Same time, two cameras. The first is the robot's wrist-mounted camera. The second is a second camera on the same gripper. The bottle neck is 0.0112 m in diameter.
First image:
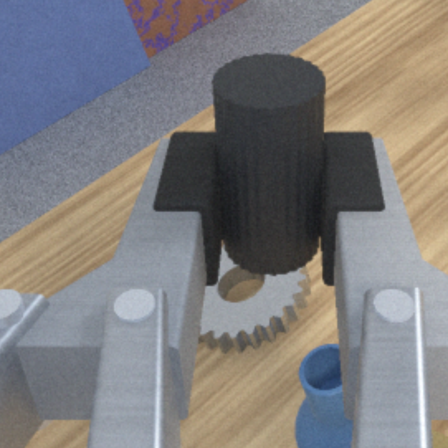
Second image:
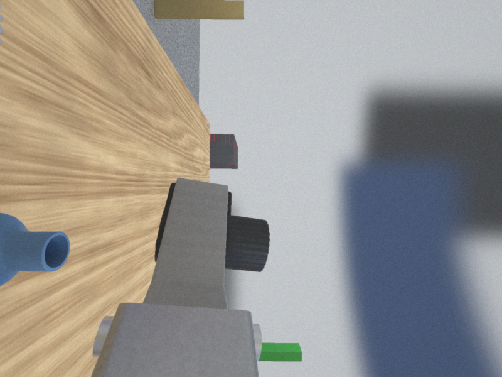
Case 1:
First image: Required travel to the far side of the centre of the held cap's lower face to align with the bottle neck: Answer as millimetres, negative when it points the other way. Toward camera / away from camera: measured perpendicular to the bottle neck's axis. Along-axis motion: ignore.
-5.0
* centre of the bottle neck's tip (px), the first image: (327, 368)
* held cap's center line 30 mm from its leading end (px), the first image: (269, 83)
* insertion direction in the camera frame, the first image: [0.25, 0.79, 0.56]
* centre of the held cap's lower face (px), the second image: (160, 233)
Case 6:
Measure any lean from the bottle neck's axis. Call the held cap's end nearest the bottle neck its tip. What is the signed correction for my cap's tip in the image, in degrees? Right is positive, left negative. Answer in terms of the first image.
14°
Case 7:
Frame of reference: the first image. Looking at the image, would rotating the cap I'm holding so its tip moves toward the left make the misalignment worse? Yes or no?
Yes
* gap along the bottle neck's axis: 29.5 mm
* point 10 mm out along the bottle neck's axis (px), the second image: (91, 251)
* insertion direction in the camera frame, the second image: [-1.00, -0.01, 0.00]
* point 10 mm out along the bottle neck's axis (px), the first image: (315, 334)
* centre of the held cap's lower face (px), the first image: (271, 240)
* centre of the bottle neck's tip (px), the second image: (57, 251)
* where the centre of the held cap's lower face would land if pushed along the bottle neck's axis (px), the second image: (59, 232)
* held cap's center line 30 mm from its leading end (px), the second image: (259, 244)
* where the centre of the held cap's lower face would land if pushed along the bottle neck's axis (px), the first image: (312, 350)
